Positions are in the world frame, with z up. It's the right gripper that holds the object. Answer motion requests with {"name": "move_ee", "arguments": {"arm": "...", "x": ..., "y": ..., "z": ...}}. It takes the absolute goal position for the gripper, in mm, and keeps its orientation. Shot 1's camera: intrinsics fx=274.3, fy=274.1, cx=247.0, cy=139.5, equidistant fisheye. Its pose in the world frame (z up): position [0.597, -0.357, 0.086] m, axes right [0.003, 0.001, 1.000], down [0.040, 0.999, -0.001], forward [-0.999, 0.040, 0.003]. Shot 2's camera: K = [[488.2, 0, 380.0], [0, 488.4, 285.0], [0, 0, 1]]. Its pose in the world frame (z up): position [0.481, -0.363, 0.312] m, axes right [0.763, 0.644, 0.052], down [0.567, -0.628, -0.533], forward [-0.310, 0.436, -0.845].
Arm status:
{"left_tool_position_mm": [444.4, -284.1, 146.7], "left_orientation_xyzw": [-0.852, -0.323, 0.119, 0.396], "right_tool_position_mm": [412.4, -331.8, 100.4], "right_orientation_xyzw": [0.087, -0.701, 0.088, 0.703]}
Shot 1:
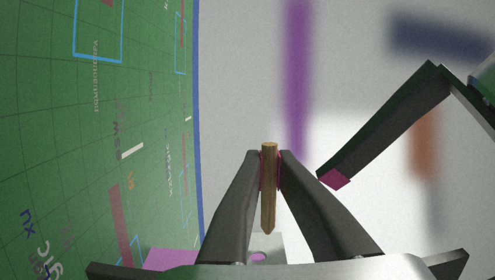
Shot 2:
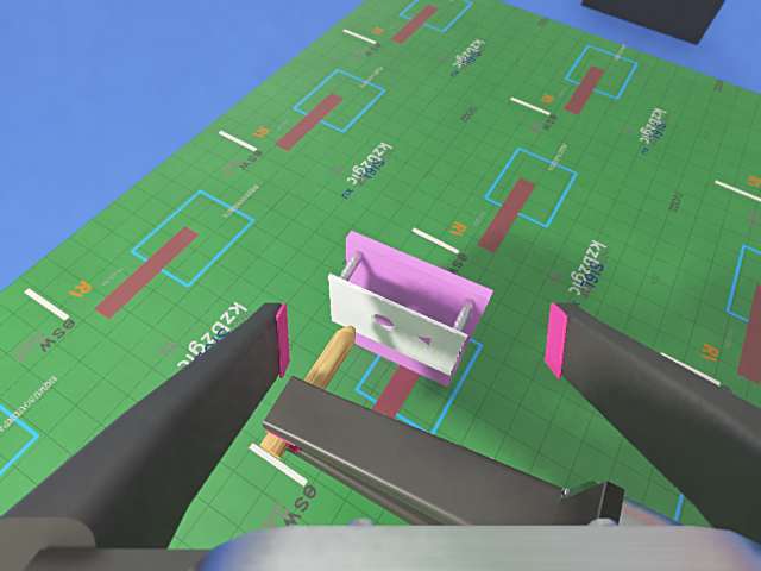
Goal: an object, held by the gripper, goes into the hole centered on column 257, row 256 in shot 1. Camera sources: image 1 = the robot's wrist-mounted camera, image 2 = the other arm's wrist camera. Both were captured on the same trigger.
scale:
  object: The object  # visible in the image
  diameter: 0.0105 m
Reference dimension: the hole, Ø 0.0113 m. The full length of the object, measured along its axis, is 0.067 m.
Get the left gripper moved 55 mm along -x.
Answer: {"name": "move_ee", "arguments": {"arm": "left", "x": 389.4, "y": -284.1, "z": 146.7}}
